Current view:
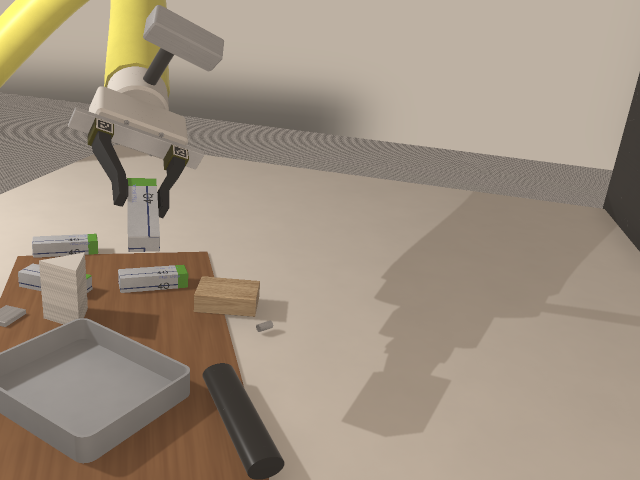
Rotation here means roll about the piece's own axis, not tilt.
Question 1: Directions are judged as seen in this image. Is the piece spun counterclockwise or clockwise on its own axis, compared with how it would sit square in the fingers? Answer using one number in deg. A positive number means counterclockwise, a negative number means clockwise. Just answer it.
22
